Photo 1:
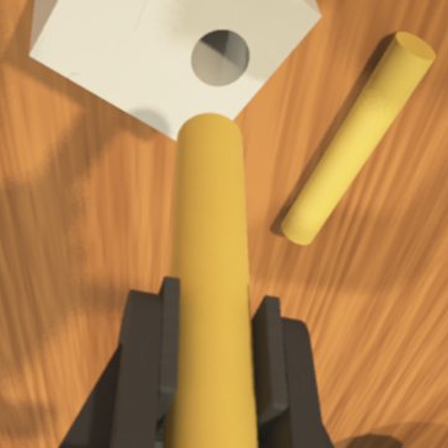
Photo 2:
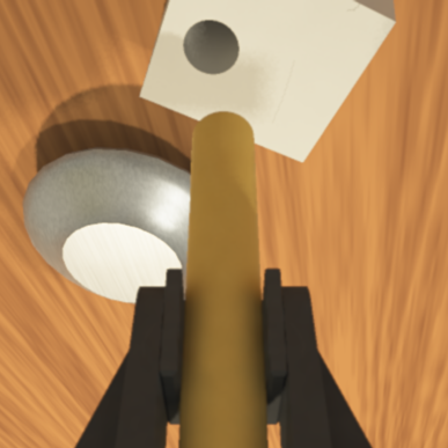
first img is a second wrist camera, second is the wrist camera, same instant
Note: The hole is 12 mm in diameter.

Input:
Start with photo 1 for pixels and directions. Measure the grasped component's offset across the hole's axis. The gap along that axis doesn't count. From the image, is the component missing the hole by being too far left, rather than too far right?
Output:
Yes
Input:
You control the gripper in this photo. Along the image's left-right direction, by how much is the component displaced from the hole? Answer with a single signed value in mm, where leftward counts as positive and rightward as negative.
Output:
+4.7 mm
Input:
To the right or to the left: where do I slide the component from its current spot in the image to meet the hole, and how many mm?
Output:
To the right, 4.7 mm
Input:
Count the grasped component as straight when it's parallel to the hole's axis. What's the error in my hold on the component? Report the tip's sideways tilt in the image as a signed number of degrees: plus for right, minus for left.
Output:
5°
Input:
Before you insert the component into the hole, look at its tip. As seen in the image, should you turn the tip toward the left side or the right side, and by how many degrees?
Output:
The left side, 5 degrees
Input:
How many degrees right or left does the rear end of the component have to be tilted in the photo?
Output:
5° right.
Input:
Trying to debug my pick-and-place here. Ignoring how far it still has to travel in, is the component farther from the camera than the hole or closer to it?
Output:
Closer
